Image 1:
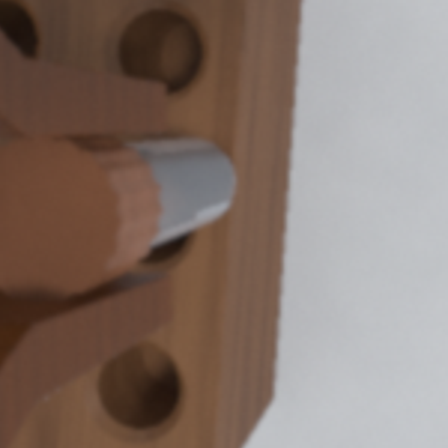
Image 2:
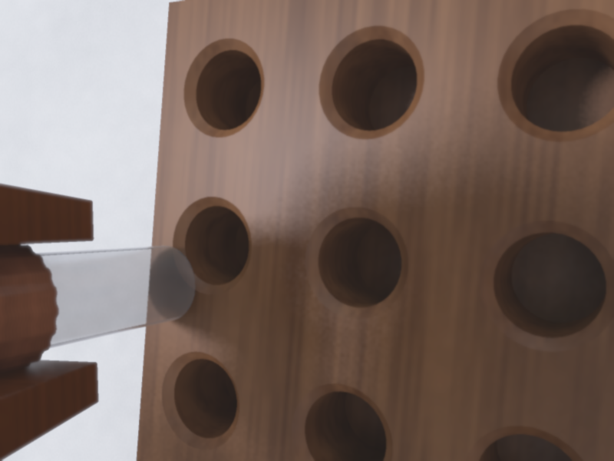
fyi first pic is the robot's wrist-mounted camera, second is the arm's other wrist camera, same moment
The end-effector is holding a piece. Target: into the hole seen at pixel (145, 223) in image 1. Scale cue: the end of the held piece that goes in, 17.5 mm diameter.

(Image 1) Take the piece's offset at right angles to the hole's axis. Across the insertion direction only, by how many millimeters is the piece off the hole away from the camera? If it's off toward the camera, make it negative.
-13.5 mm
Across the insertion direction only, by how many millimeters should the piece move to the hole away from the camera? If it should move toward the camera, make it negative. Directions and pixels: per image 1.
+13.5 mm
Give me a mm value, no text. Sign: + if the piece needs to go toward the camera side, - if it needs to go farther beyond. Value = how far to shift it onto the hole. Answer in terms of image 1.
-13.5
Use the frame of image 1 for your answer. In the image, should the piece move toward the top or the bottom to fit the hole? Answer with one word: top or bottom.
bottom
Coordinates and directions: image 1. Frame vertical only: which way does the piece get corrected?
Toward the bottom
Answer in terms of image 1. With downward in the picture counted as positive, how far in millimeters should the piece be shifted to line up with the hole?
+4.6 mm
